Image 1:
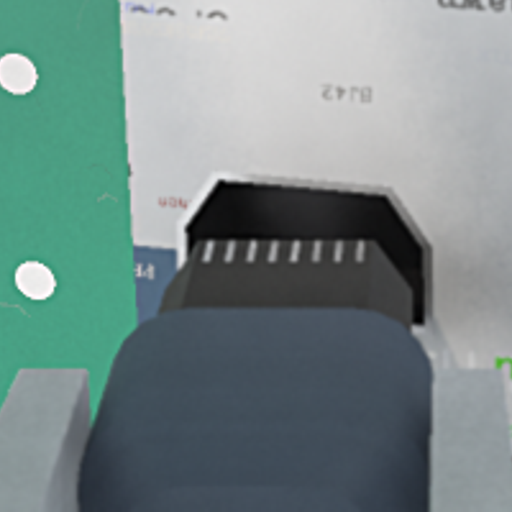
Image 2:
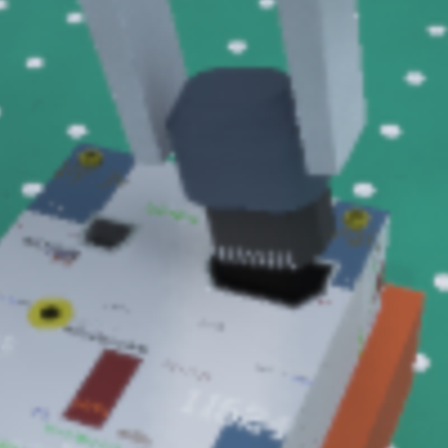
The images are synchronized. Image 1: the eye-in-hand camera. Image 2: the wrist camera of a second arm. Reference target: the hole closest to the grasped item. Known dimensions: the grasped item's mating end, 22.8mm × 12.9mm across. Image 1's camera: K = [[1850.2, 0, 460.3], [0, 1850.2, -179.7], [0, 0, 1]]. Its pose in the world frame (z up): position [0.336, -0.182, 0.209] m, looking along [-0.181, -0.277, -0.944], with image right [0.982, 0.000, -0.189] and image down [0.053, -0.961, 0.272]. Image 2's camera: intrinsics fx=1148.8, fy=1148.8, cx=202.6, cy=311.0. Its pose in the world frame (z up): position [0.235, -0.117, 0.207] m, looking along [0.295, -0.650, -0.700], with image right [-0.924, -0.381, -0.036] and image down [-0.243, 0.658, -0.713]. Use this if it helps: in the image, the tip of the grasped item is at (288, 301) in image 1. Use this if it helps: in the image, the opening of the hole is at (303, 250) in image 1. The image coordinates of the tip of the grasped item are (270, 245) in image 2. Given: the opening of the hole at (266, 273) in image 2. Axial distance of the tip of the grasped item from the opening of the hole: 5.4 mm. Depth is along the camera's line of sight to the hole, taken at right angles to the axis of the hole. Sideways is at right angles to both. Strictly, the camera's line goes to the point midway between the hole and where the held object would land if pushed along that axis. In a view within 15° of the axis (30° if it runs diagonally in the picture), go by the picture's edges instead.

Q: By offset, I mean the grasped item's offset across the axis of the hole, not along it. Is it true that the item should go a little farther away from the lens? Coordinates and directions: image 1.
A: No

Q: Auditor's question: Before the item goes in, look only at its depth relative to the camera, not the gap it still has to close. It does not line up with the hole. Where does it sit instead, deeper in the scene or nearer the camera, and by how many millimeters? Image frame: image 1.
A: Deeper in the scene, 2 mm

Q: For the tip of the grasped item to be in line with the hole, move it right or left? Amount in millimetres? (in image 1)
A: 1 mm left
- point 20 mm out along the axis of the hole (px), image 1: (240, 366)
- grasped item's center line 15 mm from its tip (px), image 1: (272, 395)
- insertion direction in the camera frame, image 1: [0.19, -0.27, 0.94]
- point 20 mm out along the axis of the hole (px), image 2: (266, 192)
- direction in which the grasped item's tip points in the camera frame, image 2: [0.21, 0.75, 0.63]
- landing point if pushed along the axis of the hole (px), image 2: (269, 266)
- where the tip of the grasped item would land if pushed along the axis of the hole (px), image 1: (304, 272)
